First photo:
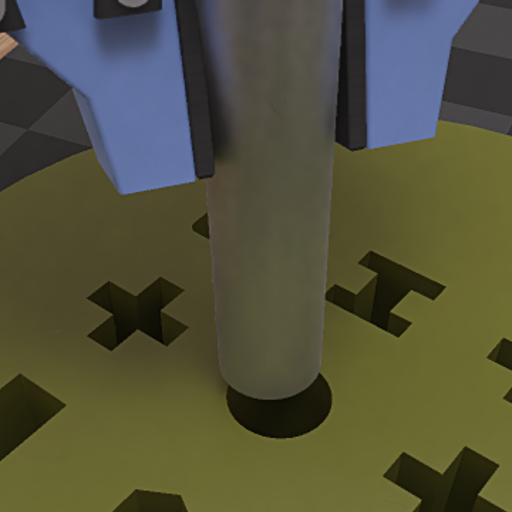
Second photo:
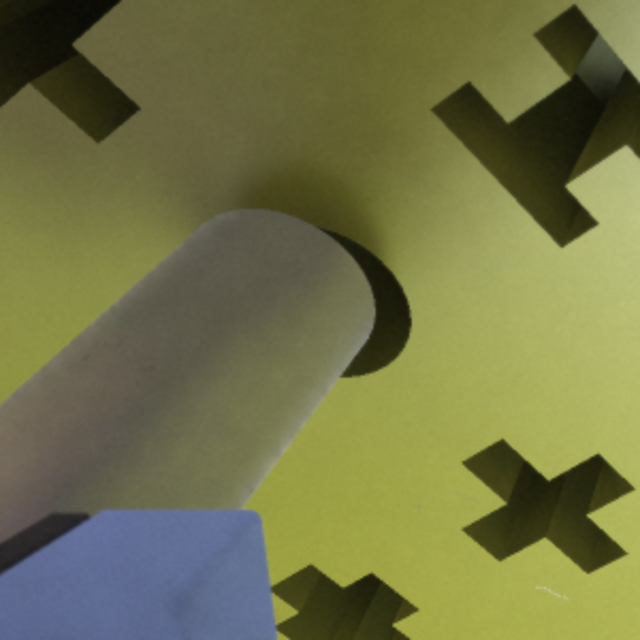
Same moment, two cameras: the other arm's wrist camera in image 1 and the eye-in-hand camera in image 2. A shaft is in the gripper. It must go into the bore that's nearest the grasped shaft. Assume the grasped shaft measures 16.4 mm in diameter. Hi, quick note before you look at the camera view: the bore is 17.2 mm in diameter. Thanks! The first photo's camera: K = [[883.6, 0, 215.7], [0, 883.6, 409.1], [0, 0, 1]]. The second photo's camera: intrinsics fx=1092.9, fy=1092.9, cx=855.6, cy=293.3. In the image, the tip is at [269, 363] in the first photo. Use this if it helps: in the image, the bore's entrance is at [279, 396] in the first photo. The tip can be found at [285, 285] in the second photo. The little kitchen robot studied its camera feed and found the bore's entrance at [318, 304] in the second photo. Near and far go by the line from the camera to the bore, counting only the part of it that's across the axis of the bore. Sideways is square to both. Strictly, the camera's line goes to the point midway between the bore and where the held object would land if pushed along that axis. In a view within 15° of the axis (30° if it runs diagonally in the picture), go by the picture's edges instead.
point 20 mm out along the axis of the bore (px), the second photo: [209, 444]
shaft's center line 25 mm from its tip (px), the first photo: [269, 244]
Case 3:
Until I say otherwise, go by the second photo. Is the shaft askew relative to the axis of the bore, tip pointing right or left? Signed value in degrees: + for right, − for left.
1
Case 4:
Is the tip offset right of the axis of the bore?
no
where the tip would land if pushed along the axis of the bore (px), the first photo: [269, 378]
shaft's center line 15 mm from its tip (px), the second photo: [191, 389]
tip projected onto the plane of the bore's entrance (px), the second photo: [303, 265]
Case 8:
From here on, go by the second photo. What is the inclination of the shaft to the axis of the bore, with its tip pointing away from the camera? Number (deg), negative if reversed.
-1
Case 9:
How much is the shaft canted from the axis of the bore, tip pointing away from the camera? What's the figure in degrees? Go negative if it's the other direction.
-1
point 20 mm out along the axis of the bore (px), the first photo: [284, 307]
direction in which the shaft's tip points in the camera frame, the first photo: [0.05, 0.63, 0.78]
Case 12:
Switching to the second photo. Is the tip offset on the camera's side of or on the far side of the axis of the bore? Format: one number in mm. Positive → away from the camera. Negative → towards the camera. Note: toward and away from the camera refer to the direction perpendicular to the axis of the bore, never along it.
-2.9
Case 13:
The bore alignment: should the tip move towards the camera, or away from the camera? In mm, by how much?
2.9 mm away
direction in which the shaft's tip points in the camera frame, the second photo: [0.05, -0.54, 0.84]
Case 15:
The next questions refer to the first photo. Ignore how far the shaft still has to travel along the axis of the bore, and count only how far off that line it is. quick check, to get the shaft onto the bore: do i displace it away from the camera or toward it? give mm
toward the camera, 3.9 mm
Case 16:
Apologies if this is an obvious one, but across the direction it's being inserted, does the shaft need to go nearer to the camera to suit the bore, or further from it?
nearer
